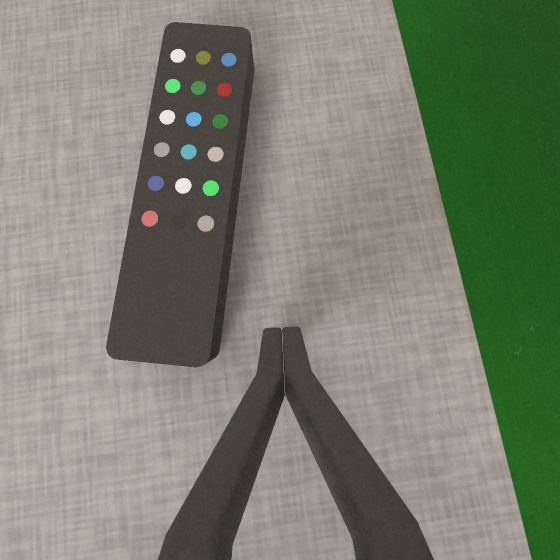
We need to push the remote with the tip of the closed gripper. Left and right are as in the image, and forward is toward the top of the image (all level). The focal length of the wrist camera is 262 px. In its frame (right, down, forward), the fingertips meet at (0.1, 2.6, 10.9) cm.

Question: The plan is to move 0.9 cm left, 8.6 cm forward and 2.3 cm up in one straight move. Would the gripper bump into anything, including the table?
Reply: No

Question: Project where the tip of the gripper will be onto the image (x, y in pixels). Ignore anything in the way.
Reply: (257, 113)

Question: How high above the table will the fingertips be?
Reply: 3.4 cm
